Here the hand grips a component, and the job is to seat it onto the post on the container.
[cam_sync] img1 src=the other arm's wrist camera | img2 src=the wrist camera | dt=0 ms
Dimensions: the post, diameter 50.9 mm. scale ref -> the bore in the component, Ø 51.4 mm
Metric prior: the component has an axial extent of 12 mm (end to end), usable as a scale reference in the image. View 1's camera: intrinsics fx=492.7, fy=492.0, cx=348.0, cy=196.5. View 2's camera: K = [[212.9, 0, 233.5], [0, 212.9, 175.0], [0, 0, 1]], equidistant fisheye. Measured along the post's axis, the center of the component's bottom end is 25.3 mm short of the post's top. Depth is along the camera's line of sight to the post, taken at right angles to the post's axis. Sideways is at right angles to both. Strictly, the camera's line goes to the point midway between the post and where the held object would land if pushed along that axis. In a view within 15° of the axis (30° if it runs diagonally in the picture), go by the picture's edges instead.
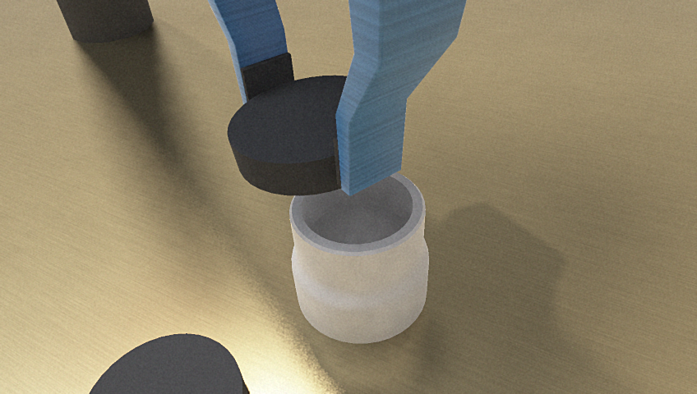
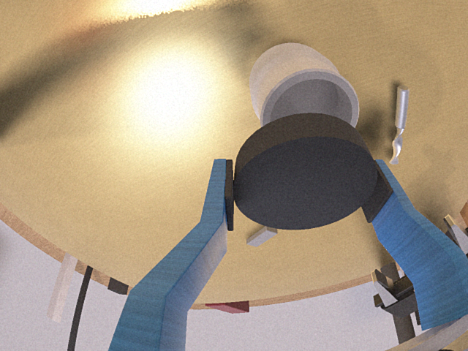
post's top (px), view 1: [356, 203]
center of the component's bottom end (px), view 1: [315, 145]
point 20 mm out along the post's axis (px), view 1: [354, 160]
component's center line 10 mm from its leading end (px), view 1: [310, 120]
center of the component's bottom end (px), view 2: [302, 170]
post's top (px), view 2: [313, 120]
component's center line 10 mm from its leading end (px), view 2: [306, 190]
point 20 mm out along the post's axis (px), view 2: [326, 145]
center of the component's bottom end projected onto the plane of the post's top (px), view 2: [290, 135]
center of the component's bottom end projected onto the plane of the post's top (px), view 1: [322, 200]

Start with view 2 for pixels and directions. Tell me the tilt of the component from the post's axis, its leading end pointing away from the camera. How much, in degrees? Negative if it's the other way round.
-1

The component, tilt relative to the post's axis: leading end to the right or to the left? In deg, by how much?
5 degrees right

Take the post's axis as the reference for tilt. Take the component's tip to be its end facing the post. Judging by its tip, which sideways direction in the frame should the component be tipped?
Left

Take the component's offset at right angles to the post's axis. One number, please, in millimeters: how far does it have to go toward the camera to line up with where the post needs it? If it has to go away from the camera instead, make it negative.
+2.8 mm

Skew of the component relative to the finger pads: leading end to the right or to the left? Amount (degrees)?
4 degrees right

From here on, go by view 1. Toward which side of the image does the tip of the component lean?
Right
